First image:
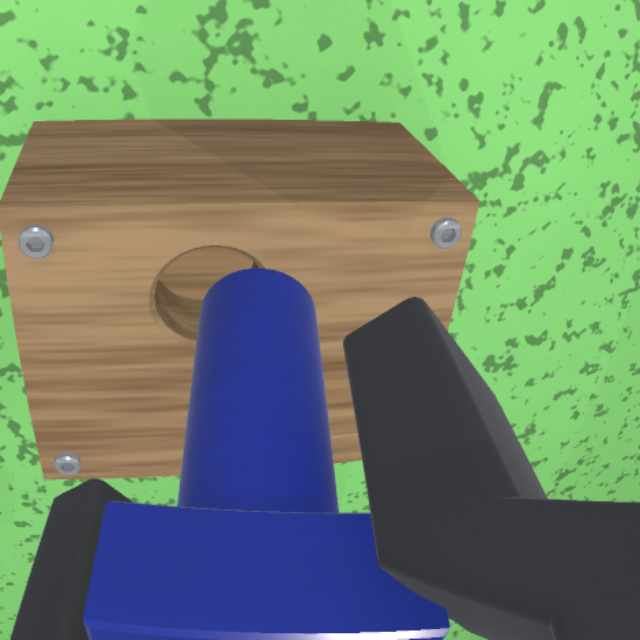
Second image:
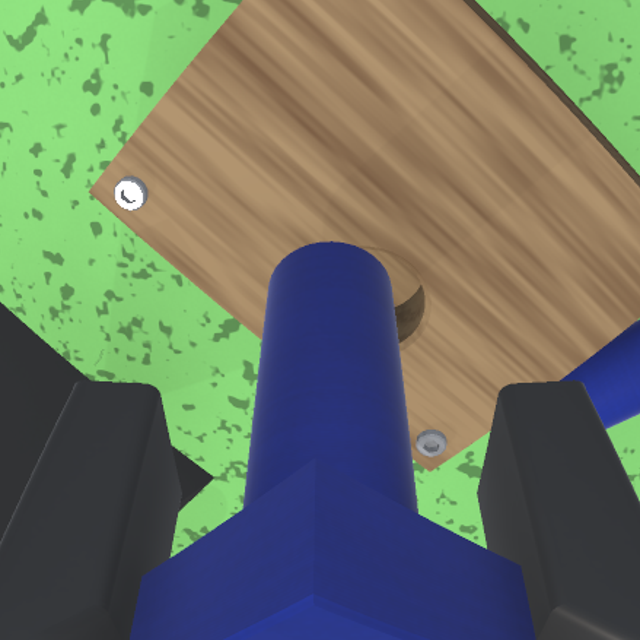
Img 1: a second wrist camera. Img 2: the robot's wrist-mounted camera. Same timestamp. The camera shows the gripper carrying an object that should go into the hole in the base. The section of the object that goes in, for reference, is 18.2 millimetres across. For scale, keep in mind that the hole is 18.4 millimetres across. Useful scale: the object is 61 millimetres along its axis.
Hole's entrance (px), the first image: [211, 299]
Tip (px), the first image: [257, 317]
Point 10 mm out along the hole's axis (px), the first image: [219, 337]
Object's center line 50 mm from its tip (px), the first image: [257, 603]
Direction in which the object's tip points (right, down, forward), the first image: [0.00, -0.48, 0.88]
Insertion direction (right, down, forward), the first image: [-0.17, -0.48, 0.86]
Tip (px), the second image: [330, 294]
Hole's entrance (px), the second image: [365, 305]
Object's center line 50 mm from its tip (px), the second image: [330, 601]
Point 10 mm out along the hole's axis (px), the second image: [359, 340]
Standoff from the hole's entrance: 5.2 mm
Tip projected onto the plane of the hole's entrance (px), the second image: [334, 277]
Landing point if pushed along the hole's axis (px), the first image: [252, 298]
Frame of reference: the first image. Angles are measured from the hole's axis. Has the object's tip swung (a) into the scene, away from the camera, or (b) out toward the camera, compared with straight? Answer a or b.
a
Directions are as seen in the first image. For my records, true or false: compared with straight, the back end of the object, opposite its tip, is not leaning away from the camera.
True
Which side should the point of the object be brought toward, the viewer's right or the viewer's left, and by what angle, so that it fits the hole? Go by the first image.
The viewer's left, 9.3°
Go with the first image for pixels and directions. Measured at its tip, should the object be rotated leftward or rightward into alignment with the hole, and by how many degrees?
Leftward, 9.3°
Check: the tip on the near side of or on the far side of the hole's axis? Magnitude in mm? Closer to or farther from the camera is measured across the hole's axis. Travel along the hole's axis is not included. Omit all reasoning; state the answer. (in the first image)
Far side, 1.7 mm
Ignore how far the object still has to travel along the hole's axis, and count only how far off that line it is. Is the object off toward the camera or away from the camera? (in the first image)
away from the camera
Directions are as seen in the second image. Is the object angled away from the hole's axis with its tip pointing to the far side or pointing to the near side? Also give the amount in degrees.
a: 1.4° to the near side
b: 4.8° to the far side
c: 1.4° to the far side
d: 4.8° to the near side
d
